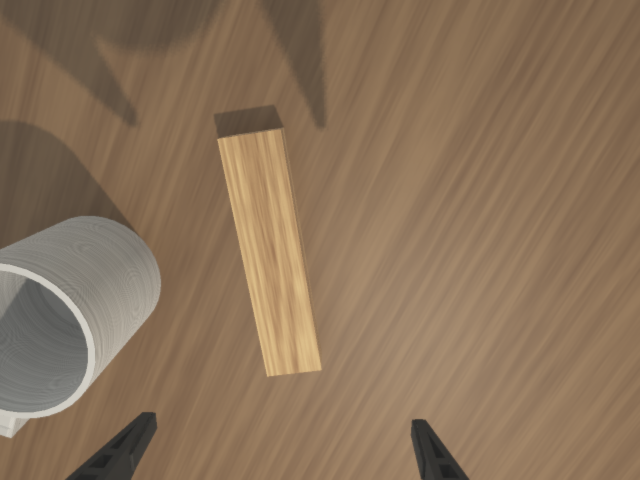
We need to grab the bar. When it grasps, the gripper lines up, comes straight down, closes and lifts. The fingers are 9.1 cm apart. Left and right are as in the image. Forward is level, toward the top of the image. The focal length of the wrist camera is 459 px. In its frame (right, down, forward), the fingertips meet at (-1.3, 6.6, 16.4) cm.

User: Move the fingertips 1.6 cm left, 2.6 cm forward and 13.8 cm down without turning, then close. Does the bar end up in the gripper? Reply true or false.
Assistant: true
